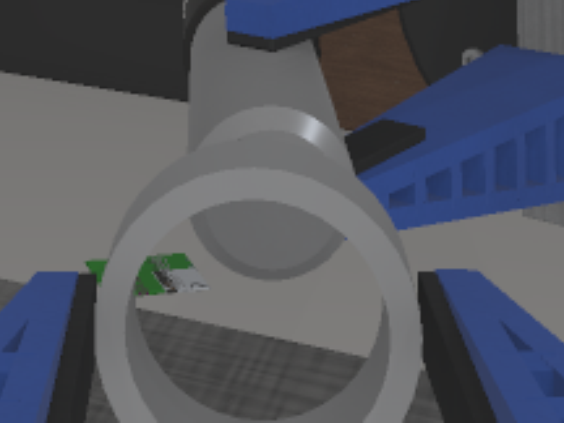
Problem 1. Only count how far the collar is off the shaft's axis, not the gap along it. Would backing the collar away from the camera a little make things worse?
Yes
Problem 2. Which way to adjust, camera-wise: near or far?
Near.
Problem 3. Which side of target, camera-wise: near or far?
Far.
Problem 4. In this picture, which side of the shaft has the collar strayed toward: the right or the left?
It has strayed toward the left.
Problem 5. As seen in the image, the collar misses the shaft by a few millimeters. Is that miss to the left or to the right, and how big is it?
To the left, 3 mm
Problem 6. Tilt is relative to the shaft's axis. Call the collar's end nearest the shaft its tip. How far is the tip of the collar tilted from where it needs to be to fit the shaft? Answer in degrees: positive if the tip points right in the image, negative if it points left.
+3°
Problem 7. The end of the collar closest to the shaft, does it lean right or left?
It leans right.
